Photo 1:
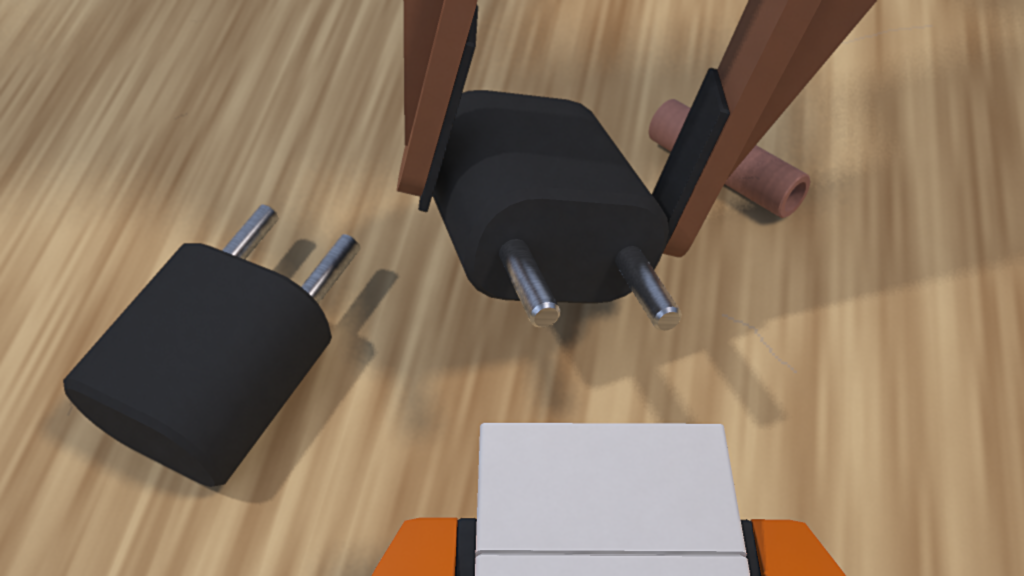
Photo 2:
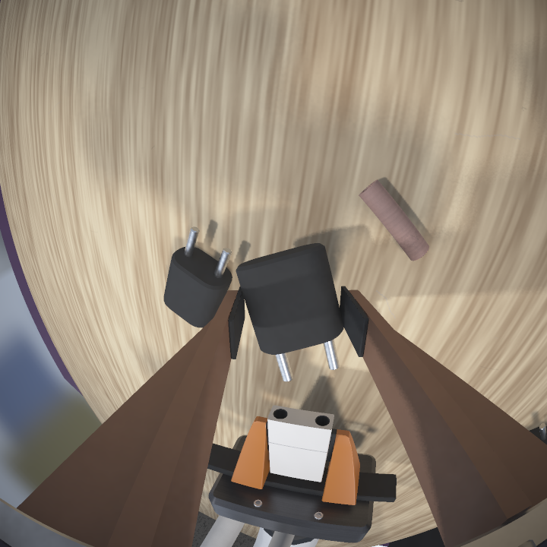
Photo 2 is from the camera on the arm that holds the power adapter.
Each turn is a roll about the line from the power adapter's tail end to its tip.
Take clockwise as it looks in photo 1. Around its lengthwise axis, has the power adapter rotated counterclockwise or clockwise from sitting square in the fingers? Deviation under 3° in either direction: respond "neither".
neither
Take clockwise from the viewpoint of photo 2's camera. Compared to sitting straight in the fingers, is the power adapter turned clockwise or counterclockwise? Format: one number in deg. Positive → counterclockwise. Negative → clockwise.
-1
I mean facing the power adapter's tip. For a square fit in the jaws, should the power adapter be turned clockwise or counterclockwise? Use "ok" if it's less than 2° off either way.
ok
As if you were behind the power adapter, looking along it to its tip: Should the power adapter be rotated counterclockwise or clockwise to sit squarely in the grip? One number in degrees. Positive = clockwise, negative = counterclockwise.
-1
